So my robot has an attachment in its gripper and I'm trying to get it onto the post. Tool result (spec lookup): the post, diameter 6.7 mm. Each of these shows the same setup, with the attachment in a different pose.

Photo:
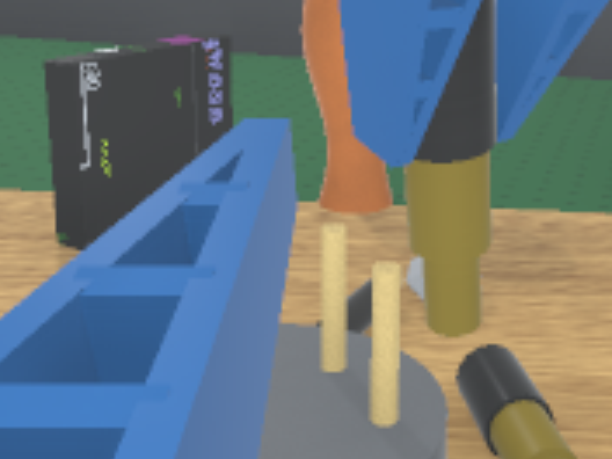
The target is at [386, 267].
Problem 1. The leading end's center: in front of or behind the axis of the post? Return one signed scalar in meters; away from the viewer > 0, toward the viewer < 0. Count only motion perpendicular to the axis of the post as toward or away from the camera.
-0.030

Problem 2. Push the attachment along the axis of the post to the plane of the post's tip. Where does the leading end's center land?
[453, 326]

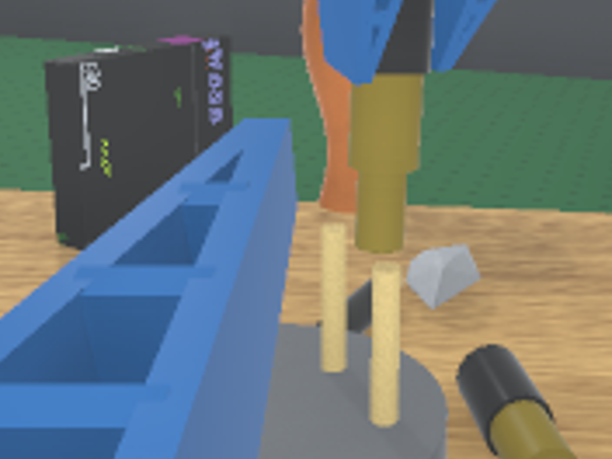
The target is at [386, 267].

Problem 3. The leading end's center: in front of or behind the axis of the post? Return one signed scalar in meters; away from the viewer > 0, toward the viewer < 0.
-0.002

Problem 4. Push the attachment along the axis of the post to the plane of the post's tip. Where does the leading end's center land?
[378, 270]

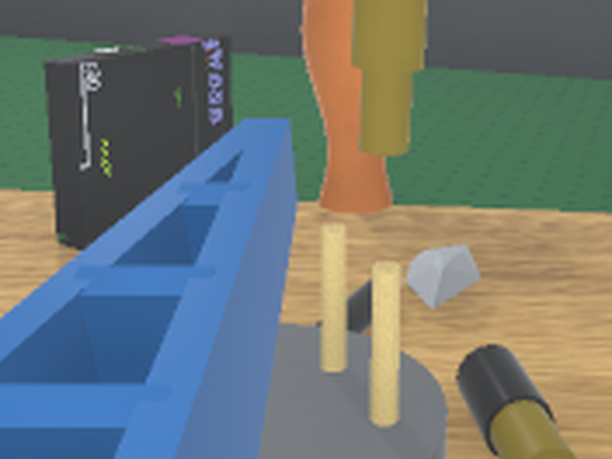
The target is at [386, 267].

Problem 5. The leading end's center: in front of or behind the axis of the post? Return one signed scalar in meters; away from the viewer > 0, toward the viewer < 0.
-0.002

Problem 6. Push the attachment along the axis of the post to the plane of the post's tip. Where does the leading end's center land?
[381, 270]

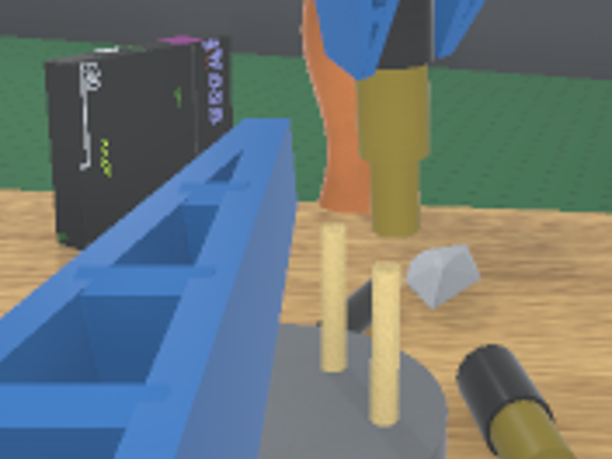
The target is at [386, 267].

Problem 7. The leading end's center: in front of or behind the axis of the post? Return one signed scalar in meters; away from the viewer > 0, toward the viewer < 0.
+0.001

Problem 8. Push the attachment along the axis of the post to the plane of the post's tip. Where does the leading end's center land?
[395, 264]

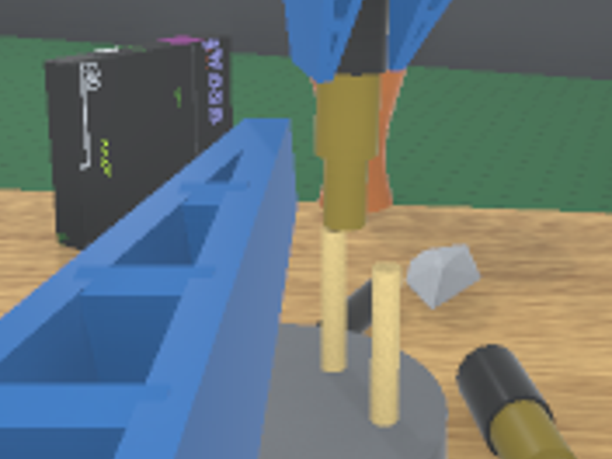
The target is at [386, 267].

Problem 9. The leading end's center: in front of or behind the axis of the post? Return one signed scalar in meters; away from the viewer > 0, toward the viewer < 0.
+0.027

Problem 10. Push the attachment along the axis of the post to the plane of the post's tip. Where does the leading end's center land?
[344, 226]

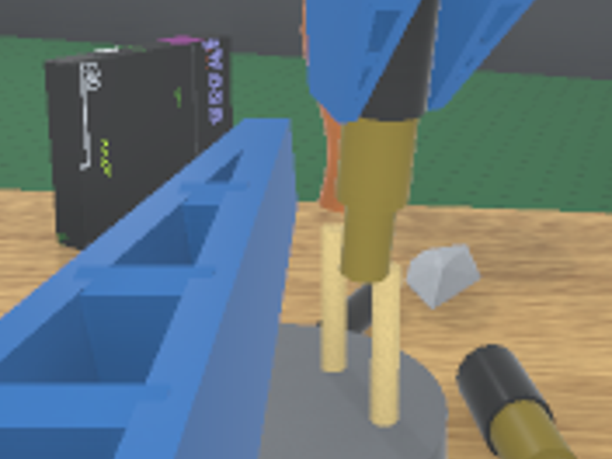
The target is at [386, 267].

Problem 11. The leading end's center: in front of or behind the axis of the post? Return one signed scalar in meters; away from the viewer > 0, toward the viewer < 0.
-0.006

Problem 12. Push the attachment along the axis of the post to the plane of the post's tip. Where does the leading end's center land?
[364, 278]

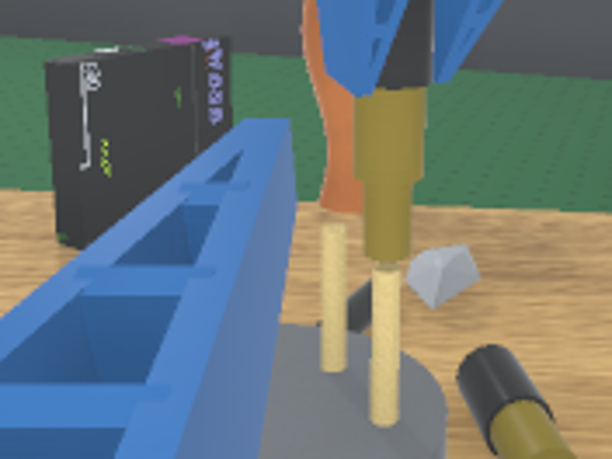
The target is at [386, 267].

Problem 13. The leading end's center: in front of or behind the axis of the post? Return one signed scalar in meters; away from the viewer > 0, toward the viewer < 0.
0.000

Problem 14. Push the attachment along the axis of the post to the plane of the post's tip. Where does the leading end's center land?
[386, 267]

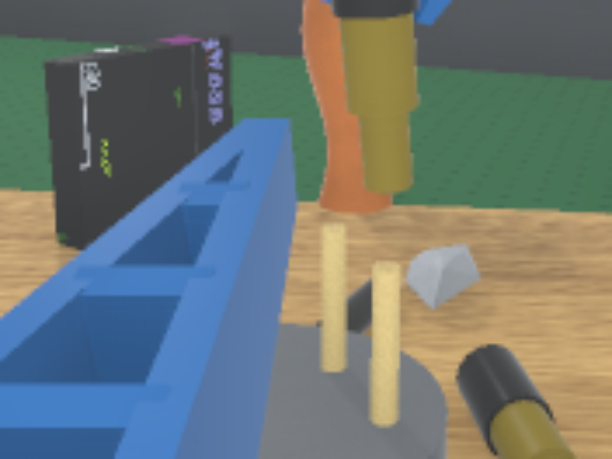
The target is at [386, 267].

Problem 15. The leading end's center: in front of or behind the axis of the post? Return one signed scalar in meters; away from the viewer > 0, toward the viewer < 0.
+0.002

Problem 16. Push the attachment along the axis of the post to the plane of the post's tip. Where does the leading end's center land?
[387, 264]
